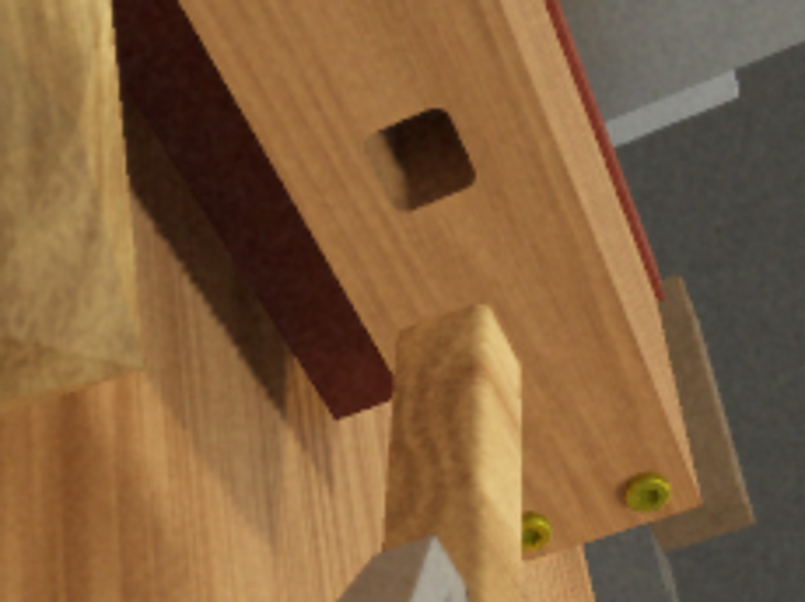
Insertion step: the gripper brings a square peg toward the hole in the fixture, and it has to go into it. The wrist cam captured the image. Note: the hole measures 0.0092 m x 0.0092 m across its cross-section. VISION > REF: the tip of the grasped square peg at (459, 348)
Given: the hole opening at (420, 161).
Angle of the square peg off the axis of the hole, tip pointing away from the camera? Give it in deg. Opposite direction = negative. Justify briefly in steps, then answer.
If it were straight, the square peg would be seen about 36° from end-on
It's seen about 40° from end-on
Its tail end leans 40 - 36 = 4° away from the camera, so its tip points toward the camera
=> -4
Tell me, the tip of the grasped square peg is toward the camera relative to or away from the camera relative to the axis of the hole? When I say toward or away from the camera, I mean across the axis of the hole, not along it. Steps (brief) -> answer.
Tip at (459, 348), hole at (420, 161)
Gap along the axis ≈ 34.2 mm
Pushed straight in, it lands at (445, 138)
Its miss has a component of 21.7 px toward the camera
Scale that way ≈ 9.52 px/mm
Offset = 21.7 / 9.52 = 2.3 mm
=> toward
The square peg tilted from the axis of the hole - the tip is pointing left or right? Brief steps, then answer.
Tip at (459, 348)
20 mm back along its center line: (454, 530)
If it were straight, that would be at (469, 515)
The difference has a component of 16.4 px left
At about 13.79 px/mm, that's 16.4 / 13.79 = 1.2 mm
Its tail end leans asin(1.2 / 20) = 3° that way, so its tip points right
=> right
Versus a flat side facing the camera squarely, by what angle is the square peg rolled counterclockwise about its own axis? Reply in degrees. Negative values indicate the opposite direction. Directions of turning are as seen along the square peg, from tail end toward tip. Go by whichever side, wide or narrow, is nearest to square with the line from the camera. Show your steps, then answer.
Across its tip, its midline runs from (419, 362) to (499, 335)
Square to the camera, that would run from (415, 347) to (502, 350)
So it's rolled about 25° counterclockwise
=> 25
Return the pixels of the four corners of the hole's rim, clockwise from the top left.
(357, 139), (444, 102), (481, 183), (397, 217)
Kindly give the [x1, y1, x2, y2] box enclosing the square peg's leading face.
[401, 302, 515, 392]
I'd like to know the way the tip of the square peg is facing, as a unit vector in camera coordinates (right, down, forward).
[0.01, -0.79, 0.61]
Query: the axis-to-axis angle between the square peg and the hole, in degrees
5
